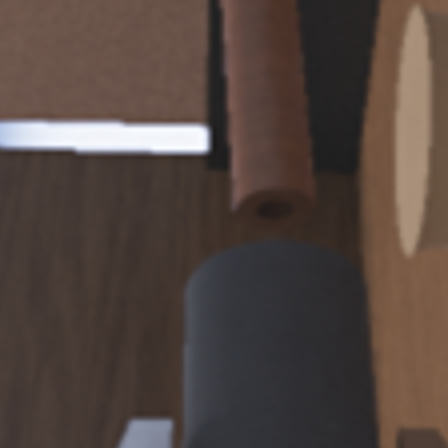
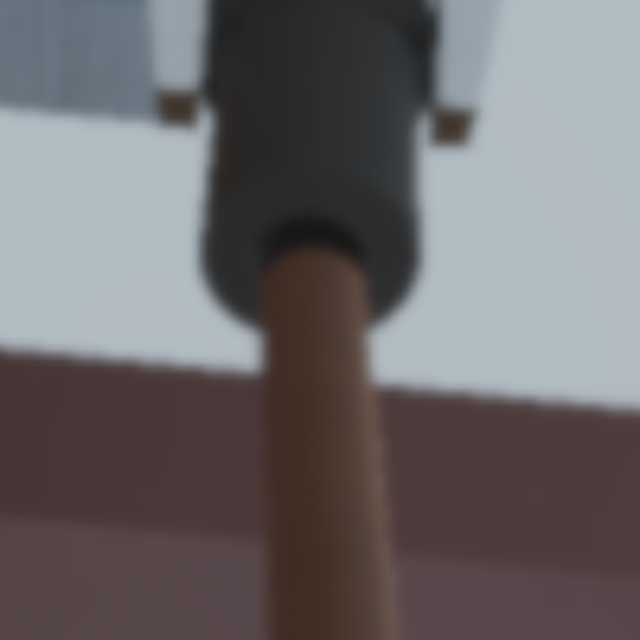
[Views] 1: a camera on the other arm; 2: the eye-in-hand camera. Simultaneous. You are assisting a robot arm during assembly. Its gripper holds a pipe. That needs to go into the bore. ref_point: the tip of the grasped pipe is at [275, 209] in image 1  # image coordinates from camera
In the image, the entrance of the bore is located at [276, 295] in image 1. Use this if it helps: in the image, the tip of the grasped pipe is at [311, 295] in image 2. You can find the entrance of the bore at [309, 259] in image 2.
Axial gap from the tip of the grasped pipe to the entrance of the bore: 8.7 mm
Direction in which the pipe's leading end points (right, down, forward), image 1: [0.02, 0.83, -0.55]
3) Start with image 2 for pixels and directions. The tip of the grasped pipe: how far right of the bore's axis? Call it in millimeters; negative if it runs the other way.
0.3
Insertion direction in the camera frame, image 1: [-0.03, 0.76, -0.65]
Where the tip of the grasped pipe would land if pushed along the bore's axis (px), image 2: [314, 228]
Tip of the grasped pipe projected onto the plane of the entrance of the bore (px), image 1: [277, 276]
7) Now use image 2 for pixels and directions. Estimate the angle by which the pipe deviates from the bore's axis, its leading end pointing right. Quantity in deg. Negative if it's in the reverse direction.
-3
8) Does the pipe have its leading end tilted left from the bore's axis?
Yes
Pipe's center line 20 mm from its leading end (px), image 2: [320, 444]
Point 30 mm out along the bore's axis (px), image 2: [299, 513]
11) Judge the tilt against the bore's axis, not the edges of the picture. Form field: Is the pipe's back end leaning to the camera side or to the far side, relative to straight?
The back end leans 7° to the camera side.
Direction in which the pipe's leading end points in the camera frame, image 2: [0.01, -0.59, 0.81]
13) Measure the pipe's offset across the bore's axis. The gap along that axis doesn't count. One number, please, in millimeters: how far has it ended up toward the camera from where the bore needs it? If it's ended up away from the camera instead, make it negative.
+3.3 mm
